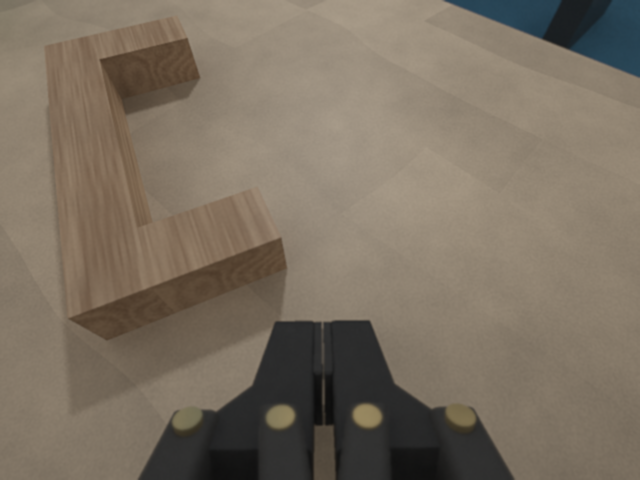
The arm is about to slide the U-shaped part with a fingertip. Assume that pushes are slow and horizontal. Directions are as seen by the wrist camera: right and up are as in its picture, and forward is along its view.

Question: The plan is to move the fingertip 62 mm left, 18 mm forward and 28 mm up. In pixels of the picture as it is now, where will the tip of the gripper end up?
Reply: (116, 237)

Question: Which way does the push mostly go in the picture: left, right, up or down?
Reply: left

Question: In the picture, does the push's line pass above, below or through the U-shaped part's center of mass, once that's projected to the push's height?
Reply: Below it

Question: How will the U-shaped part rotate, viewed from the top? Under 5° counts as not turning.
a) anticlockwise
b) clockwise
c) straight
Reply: b
